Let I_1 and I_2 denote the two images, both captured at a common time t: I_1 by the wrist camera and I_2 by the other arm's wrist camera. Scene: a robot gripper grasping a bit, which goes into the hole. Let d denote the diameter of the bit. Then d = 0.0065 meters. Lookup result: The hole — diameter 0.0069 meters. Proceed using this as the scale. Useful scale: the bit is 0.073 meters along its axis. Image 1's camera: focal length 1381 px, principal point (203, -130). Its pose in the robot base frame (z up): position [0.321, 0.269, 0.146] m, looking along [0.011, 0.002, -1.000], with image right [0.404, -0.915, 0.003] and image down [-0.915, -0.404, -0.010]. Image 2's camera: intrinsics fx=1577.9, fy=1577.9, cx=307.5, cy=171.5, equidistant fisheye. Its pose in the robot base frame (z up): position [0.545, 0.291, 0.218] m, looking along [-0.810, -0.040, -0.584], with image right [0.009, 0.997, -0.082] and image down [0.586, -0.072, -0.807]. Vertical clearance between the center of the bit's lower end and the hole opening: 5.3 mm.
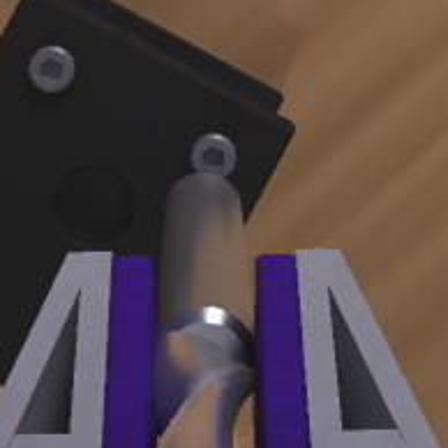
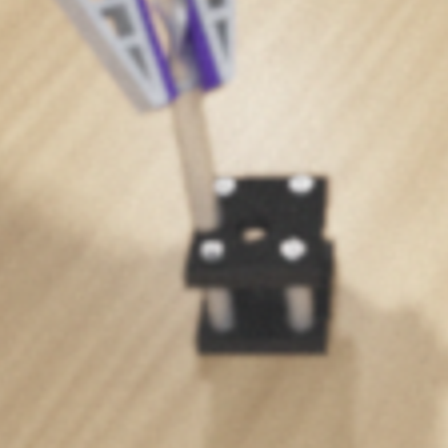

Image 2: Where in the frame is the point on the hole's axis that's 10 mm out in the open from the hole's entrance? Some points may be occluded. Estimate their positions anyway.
(247, 186)
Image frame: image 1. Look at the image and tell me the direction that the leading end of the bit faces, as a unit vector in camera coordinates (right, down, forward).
[0.00, -0.05, 1.00]
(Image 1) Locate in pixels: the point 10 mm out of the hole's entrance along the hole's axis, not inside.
(84, 236)
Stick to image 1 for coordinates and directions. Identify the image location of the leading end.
(203, 208)
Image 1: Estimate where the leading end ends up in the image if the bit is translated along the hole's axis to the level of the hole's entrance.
(202, 194)
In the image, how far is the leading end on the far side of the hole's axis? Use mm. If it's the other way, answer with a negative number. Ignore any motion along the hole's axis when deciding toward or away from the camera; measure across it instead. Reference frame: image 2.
-4.0
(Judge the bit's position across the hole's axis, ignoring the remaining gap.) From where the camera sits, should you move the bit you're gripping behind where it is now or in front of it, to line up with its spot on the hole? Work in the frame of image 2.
Behind
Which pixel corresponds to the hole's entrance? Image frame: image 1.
(94, 207)
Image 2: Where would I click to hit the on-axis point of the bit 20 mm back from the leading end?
(192, 138)
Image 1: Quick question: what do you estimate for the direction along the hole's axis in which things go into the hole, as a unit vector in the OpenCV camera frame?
[0.00, 0.01, 1.00]
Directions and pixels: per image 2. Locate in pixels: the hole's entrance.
(252, 225)
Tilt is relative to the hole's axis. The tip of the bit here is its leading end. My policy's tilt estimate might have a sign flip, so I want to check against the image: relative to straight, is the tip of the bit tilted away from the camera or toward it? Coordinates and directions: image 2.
The tip is tilted toward the camera.
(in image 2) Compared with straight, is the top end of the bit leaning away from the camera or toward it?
Away
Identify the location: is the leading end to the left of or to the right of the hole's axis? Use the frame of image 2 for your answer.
left
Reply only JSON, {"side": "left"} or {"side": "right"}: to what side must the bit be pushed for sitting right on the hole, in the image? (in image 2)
{"side": "right"}
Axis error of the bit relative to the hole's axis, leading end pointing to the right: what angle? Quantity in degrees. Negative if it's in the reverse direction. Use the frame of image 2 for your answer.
1
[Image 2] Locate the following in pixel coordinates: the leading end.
(207, 223)
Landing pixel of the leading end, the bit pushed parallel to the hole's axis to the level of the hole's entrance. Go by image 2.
(210, 243)
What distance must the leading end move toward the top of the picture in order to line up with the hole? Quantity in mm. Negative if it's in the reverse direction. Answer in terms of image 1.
-1.2
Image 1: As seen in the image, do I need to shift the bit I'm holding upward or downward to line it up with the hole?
downward
